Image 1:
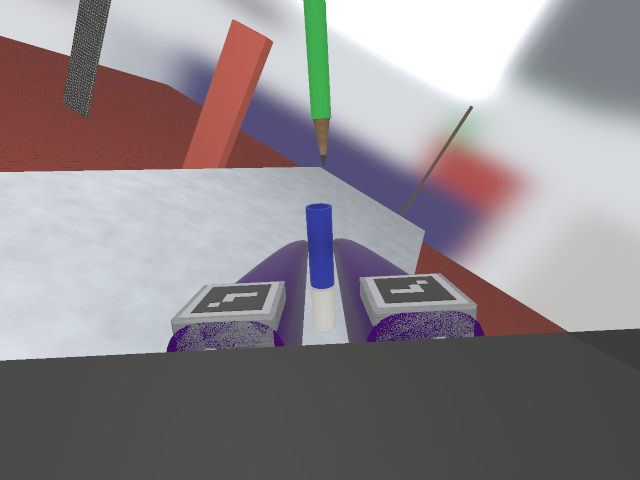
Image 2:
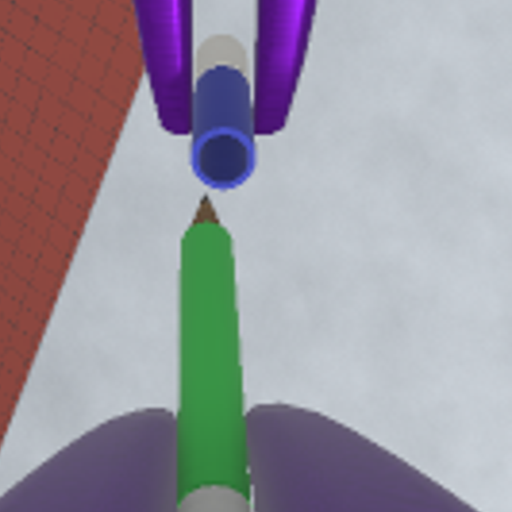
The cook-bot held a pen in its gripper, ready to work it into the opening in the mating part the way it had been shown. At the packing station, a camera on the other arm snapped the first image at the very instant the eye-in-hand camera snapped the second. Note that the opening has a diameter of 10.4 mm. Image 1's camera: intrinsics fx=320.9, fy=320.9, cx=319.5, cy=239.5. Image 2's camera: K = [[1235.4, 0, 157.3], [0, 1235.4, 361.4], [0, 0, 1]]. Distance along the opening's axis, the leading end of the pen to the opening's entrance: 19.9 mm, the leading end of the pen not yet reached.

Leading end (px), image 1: (324, 166)
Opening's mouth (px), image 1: (318, 206)
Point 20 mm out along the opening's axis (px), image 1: (316, 166)
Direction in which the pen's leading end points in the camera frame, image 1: [0.06, 0.94, 0.33]
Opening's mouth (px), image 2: (223, 159)
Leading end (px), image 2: (205, 197)
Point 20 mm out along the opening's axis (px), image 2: (224, 196)
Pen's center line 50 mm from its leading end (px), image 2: (209, 326)
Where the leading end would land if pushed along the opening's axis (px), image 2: (205, 160)
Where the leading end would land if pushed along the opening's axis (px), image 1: (325, 206)

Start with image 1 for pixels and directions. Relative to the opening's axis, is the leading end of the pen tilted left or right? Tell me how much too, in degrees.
Right, 1°

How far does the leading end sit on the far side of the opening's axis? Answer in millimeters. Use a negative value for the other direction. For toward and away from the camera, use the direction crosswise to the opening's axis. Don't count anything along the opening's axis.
0.3

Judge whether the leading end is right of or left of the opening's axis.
Right

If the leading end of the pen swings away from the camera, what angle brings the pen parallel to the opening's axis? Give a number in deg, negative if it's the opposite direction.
1

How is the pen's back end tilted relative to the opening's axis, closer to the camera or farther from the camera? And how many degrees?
Farther, 1°
